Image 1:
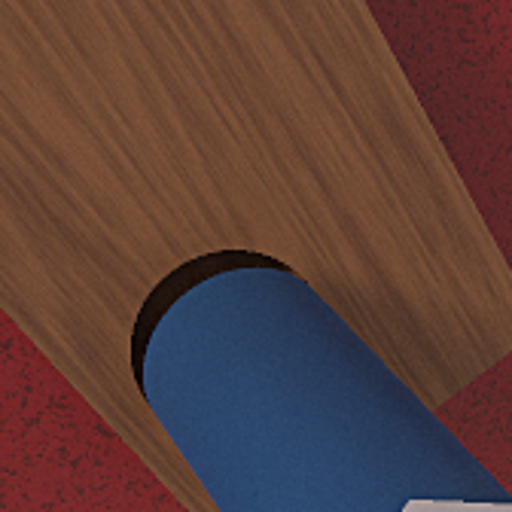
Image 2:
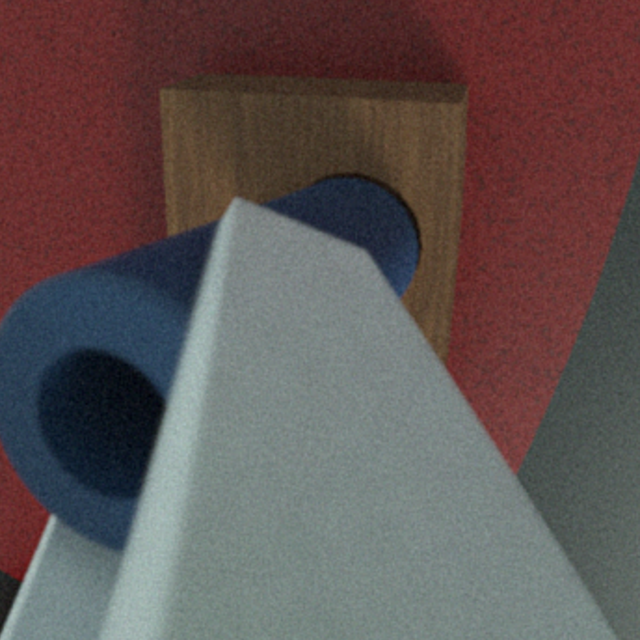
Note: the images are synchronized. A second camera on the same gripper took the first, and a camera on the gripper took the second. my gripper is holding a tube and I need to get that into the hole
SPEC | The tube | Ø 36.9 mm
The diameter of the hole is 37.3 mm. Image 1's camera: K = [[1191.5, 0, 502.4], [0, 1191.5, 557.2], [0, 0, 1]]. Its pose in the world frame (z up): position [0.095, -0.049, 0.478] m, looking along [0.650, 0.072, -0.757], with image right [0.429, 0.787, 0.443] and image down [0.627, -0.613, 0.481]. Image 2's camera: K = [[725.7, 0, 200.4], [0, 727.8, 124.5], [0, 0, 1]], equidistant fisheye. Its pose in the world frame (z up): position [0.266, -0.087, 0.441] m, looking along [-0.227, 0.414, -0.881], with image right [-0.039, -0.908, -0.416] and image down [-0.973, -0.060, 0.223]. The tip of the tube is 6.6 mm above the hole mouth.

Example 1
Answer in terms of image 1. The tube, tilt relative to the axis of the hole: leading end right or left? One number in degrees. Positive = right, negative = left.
-6
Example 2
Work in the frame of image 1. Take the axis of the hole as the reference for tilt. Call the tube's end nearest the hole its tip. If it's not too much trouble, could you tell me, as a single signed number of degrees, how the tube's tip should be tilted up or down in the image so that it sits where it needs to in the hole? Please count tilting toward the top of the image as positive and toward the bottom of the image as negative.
-10°
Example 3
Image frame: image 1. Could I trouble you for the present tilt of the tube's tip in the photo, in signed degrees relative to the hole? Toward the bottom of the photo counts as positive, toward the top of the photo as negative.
-10°
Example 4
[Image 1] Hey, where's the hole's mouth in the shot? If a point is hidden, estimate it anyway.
x=232, y=348
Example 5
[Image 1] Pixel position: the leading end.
x=242, y=361
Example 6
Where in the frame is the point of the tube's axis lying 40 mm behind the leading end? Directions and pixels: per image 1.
x=340, y=481
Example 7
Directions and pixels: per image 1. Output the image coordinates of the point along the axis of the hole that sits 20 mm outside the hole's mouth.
x=264, y=388
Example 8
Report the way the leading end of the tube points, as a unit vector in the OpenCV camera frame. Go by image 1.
[-0.53, -0.59, 0.61]
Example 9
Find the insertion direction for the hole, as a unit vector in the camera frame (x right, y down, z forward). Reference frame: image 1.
[-0.44, -0.48, 0.76]
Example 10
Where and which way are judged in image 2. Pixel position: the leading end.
x=345, y=250
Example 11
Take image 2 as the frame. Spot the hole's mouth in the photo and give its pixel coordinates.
x=351, y=240
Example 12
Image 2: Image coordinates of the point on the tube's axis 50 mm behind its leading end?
x=281, y=300
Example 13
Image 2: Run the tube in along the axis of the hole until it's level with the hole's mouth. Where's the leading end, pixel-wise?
x=351, y=240
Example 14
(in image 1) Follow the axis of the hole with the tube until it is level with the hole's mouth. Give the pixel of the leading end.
x=232, y=348
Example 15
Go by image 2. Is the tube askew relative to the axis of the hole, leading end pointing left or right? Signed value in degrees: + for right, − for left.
1
